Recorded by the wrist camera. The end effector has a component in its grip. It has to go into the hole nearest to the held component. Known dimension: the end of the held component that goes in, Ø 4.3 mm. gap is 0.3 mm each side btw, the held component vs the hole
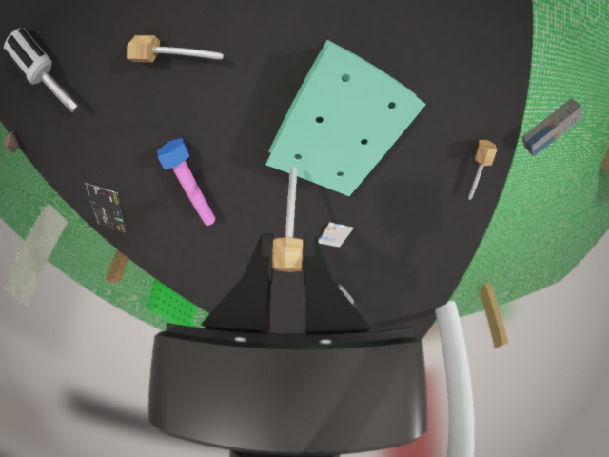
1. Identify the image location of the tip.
(293,167)
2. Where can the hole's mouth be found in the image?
(297,157)
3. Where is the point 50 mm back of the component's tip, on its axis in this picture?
(288,246)
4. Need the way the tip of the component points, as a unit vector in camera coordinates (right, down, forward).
[0.04, -0.96, 0.29]
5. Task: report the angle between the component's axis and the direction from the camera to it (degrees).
59°
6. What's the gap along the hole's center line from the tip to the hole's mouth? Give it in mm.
14.1 mm
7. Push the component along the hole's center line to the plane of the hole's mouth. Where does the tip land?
(294,154)
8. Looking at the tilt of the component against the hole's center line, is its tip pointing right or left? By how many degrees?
right, 1°
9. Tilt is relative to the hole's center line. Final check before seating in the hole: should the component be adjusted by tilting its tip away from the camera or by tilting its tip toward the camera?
It should be adjusted by tilting its tip 22° away from the camera.
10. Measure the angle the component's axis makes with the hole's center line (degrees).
22°
